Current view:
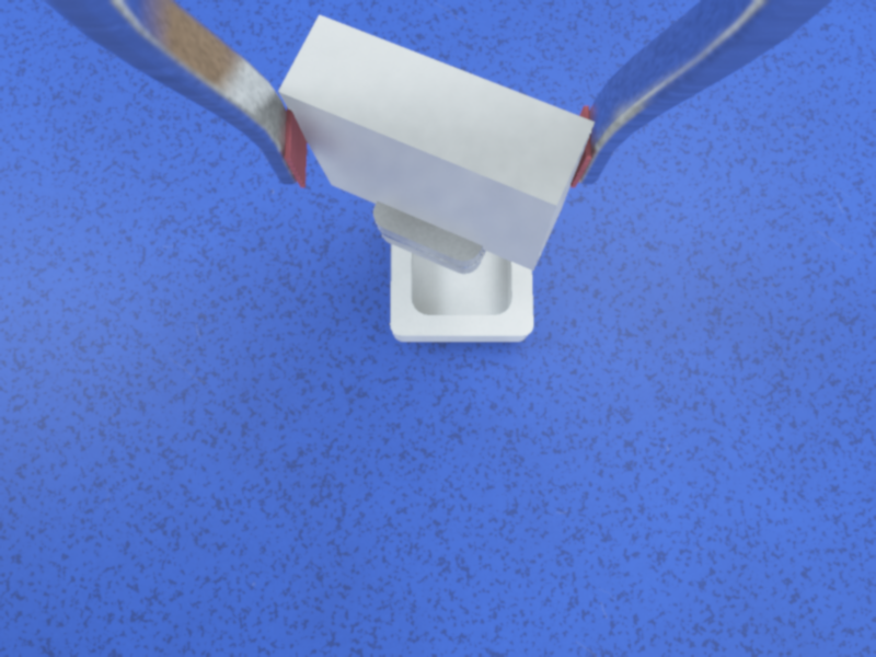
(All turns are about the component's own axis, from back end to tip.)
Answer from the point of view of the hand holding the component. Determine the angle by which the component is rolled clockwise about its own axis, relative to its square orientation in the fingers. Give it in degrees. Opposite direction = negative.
25
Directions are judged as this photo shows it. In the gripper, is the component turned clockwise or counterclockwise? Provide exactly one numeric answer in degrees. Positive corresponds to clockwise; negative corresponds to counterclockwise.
25
